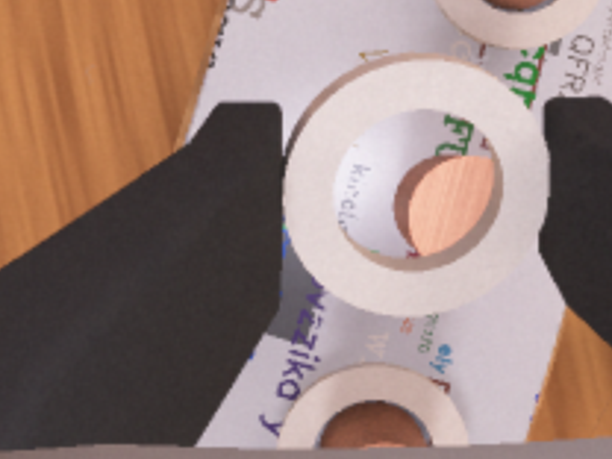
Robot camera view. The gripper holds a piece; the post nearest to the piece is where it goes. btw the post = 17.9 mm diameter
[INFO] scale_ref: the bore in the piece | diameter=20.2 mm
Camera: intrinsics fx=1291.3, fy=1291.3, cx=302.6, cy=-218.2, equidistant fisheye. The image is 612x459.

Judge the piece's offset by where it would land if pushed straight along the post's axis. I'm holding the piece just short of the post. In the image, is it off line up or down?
up
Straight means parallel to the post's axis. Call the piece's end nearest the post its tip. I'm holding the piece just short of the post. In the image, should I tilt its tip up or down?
Down
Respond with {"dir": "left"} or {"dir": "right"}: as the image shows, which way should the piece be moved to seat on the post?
{"dir": "right"}
